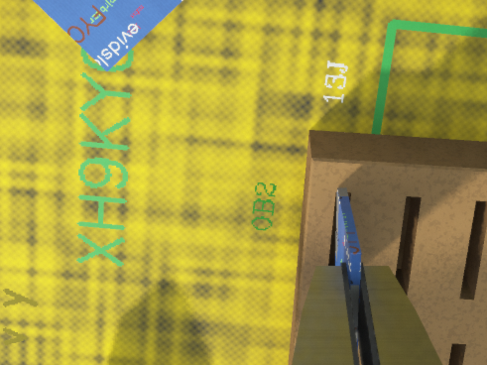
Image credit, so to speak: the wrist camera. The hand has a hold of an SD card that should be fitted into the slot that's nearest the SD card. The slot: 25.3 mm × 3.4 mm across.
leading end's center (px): [340, 236]
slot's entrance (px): [338, 242]
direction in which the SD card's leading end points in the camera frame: [-0.02, -0.38, 0.92]
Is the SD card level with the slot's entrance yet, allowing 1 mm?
yes
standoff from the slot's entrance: 0.4 mm
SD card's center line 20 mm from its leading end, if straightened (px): [346, 280]
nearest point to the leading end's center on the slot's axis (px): [338, 243]
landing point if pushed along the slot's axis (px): [340, 235]
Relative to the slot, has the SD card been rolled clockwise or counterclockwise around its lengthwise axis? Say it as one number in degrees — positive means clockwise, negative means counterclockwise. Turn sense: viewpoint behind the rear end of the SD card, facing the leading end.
-4.1
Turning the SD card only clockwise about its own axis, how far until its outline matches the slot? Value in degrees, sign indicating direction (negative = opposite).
4.1
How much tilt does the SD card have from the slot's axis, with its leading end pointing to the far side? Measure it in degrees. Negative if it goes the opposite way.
1.0
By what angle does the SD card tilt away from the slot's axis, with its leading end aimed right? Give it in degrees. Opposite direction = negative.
-1.6
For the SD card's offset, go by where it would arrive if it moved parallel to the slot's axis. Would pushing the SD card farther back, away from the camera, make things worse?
No
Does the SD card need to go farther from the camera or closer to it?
Farther from the camera, by 1.8 mm.
